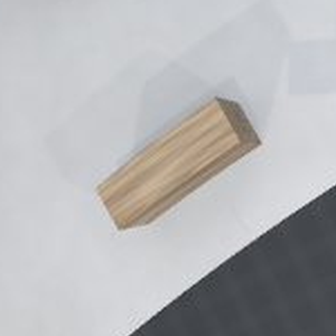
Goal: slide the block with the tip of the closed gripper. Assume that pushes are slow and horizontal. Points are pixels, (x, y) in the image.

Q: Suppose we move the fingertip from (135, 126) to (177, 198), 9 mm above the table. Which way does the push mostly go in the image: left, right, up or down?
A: down

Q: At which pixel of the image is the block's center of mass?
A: (177, 164)

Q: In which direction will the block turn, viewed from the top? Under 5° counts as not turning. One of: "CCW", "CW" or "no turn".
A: CCW
